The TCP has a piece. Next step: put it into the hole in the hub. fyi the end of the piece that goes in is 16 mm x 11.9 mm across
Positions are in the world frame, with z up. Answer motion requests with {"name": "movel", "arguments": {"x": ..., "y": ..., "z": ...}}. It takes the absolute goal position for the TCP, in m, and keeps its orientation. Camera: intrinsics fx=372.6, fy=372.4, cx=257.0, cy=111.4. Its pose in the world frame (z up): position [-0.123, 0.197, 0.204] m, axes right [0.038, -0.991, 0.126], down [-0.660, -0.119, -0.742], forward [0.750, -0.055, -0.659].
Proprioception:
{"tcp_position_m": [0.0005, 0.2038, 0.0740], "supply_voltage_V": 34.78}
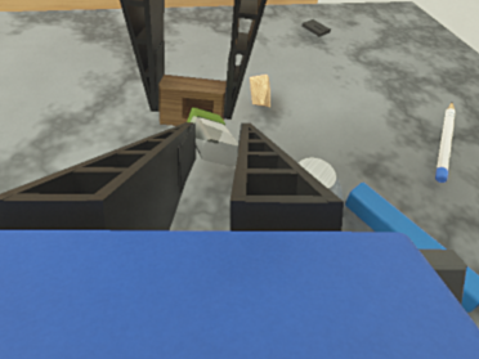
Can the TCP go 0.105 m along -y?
{"name": "movel", "arguments": {"x": 0.0005, "y": 0.0988, "z": 0.0740}}
